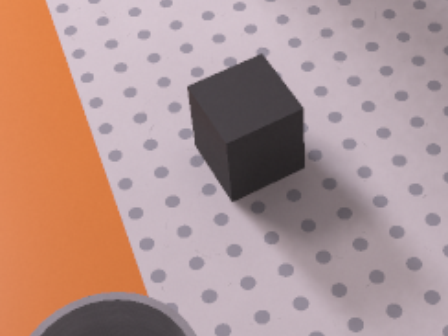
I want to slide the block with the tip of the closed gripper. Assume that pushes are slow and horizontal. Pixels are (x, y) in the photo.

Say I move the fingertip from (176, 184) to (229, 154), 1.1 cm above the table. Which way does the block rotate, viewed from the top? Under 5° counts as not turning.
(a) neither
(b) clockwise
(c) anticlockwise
a
